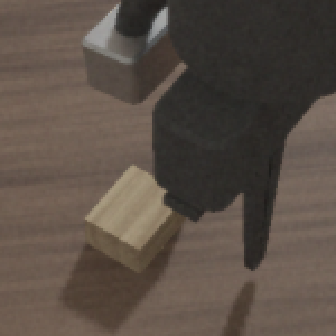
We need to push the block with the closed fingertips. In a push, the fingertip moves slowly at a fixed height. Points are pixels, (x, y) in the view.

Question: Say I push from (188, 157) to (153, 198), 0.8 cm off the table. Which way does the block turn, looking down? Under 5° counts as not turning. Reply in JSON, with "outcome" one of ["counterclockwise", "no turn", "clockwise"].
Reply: {"outcome": "no turn"}
